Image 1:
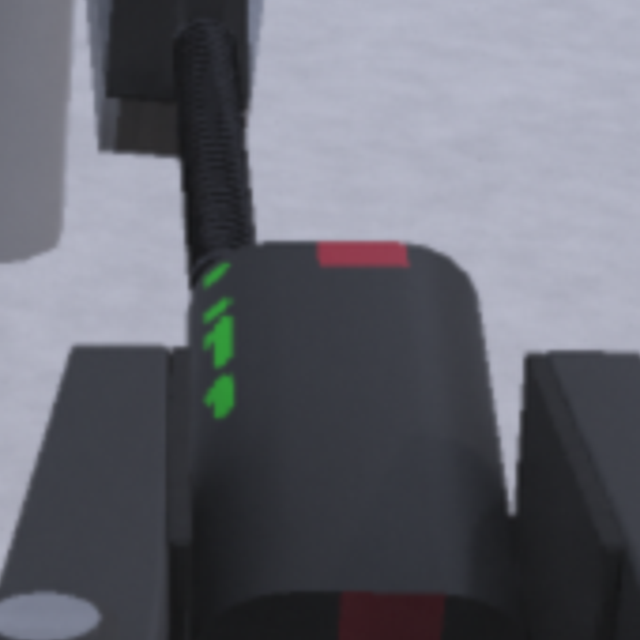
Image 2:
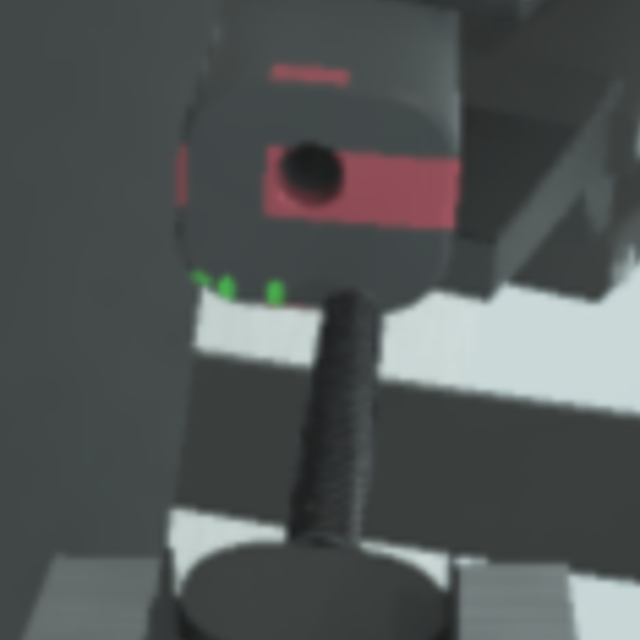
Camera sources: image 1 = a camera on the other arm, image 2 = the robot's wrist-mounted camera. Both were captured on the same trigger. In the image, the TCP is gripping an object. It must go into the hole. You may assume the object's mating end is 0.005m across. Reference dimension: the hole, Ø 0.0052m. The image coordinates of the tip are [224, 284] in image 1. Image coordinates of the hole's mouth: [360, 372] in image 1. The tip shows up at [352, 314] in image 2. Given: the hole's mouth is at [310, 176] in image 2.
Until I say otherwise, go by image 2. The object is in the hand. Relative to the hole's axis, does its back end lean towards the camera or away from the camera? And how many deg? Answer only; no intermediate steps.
Away, 2.1°
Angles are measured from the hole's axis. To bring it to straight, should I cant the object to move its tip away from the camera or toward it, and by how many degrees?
Tip away from the camera, 2.1°
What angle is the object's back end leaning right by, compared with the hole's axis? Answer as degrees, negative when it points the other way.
-1.0
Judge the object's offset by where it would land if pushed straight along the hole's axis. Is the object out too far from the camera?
Yes
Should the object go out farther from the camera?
No
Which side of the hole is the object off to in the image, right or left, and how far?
Right, 4.4 mm
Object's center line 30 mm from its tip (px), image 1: [205, 59]
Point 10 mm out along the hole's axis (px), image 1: [352, 284]
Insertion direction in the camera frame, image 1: [0.01, 0.67, -0.74]
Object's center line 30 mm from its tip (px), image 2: [322, 545]
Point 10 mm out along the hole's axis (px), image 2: [301, 232]
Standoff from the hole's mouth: 4.3 mm
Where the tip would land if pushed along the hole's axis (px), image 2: [355, 289]
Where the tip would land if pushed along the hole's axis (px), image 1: [225, 322]
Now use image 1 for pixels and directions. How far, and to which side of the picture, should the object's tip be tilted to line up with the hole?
2.2° to the left
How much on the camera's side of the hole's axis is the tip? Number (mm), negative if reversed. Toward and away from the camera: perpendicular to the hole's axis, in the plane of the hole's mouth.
4.7
